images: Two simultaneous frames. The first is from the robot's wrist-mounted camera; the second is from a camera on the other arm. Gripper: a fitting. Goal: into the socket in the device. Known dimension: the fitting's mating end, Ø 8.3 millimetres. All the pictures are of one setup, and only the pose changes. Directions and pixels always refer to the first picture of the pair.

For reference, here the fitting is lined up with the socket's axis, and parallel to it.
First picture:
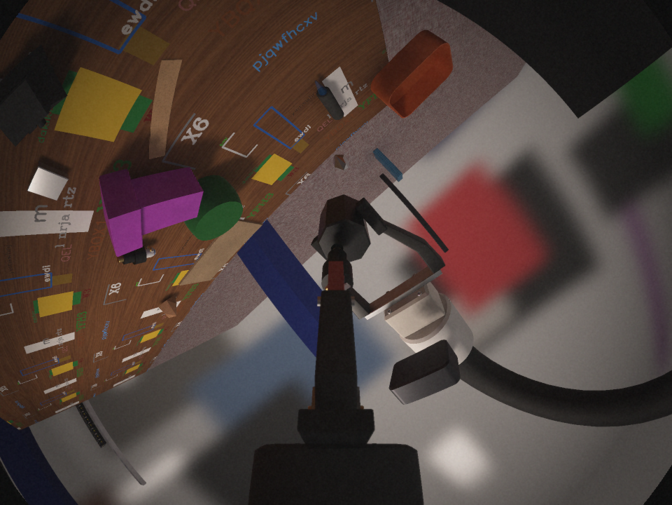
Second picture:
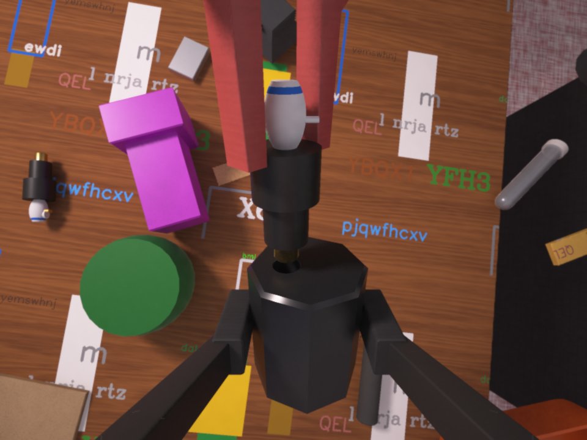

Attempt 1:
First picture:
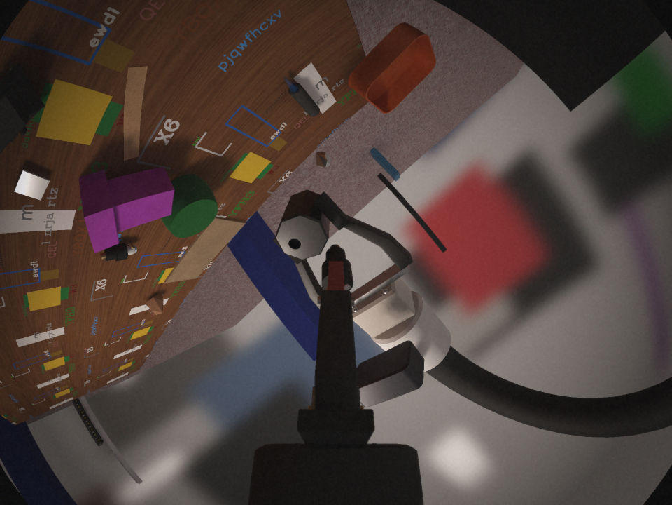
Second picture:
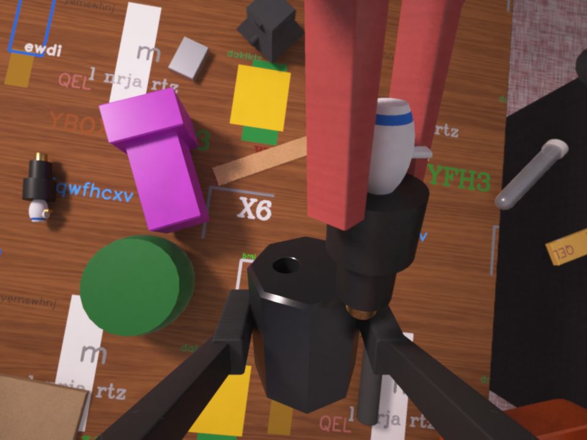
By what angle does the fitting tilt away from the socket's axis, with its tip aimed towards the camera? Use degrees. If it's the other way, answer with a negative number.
4
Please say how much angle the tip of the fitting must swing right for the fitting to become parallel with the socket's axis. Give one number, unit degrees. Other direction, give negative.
3
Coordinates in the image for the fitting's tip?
(335, 248)
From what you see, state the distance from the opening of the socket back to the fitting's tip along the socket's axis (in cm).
0.2

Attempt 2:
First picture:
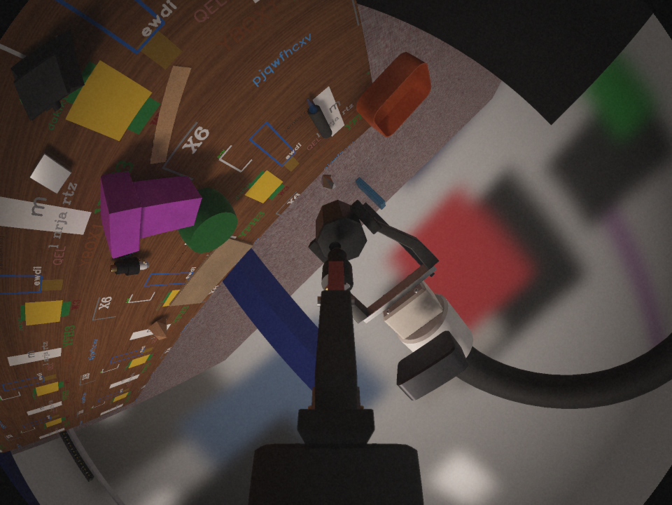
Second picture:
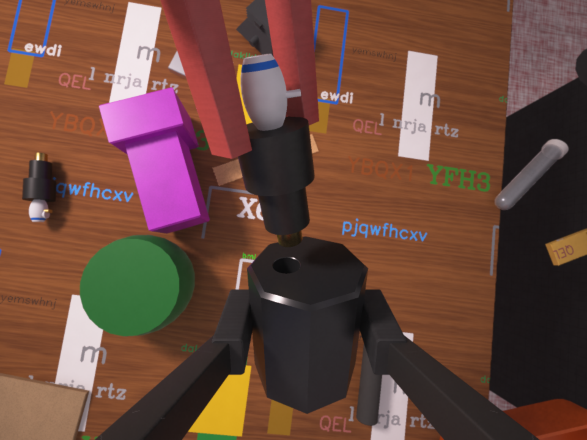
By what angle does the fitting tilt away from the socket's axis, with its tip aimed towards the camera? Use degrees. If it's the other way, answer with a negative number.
7
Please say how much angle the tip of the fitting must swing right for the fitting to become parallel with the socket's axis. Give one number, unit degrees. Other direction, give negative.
-5
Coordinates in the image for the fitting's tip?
(337, 251)
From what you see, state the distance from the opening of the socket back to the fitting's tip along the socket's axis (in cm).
1.0

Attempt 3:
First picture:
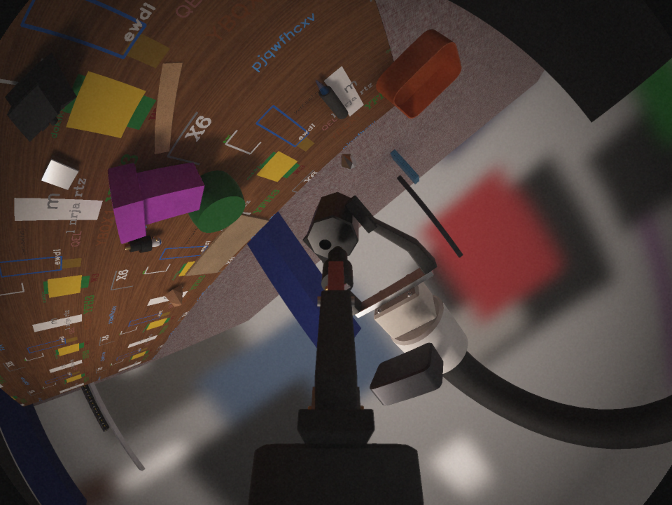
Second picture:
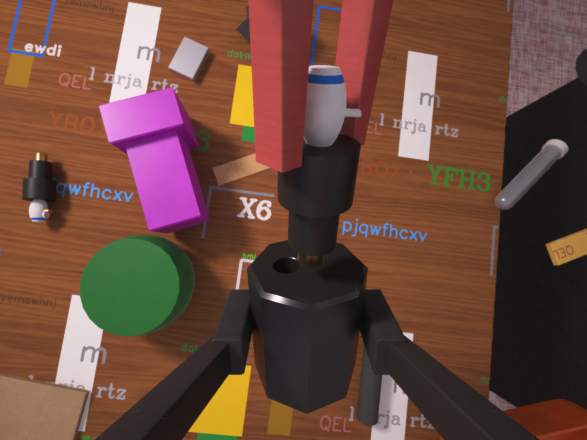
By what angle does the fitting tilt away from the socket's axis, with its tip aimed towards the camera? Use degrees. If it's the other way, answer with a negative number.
1
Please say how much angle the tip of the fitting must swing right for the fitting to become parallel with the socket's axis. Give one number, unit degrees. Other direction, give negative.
4
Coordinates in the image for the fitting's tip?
(337, 250)
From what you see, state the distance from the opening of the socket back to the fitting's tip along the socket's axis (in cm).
0.7
